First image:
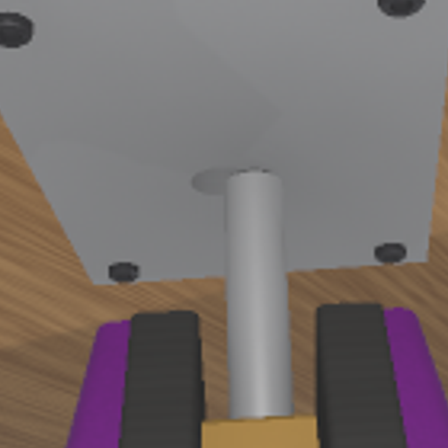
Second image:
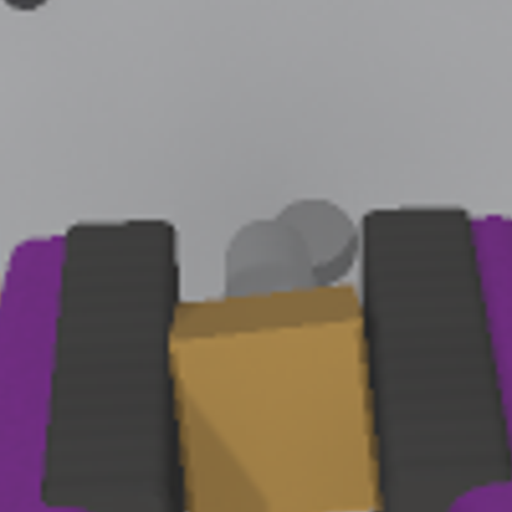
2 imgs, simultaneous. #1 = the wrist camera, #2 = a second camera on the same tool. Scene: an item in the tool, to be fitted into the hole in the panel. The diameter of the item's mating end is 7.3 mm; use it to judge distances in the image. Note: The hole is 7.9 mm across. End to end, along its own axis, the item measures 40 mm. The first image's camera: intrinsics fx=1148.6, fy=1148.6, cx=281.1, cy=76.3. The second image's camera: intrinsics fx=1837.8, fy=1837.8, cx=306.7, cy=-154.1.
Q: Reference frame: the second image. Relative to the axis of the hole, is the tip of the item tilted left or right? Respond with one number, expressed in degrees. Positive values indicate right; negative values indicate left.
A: 0
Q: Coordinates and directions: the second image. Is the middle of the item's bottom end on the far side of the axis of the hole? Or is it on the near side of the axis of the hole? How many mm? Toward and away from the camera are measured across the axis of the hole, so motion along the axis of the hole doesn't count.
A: 0.9 mm to the far side
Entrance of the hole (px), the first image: (222, 181)
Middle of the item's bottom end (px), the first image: (252, 178)
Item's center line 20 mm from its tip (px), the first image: (258, 334)
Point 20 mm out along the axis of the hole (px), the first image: (226, 335)
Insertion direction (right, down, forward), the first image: [-0.05, -0.85, 0.53]
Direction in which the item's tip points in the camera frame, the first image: [-0.05, -0.86, 0.51]
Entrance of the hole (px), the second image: (312, 243)
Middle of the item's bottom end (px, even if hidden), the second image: (267, 258)
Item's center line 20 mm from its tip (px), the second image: (271, 331)
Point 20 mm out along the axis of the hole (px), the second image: (321, 320)
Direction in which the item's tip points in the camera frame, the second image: [-0.03, -0.05, 1.00]
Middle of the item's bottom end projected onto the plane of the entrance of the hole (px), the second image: (267, 258)
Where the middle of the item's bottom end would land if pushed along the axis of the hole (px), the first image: (252, 176)
